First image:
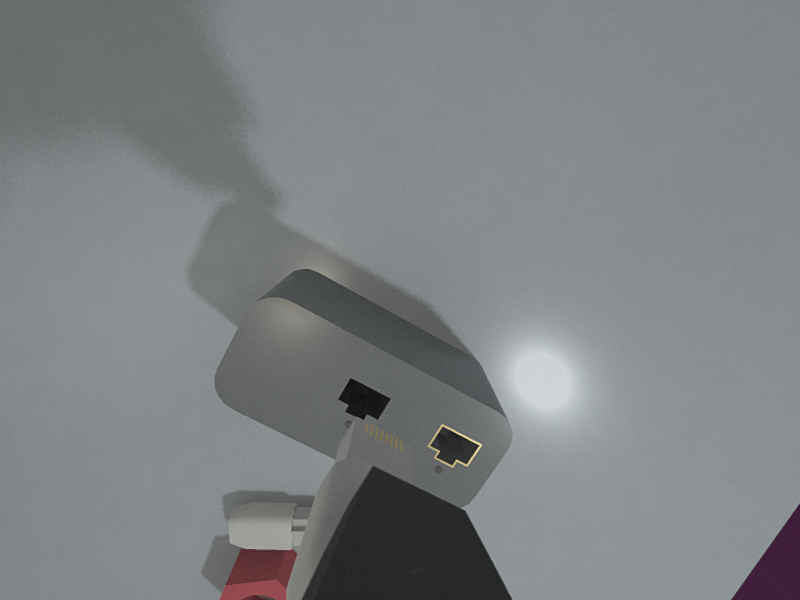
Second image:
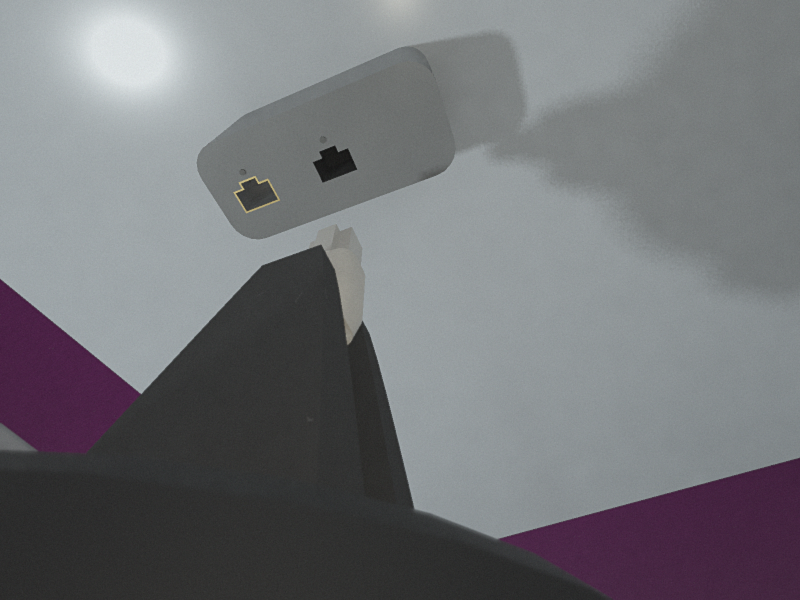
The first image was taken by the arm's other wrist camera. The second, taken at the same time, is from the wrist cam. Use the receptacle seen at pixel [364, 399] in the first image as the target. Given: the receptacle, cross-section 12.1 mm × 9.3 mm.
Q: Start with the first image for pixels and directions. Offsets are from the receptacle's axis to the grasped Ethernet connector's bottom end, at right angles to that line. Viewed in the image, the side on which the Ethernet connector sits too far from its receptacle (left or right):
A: Right
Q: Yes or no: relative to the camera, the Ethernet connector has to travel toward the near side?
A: No
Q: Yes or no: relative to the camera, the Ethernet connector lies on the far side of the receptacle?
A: No
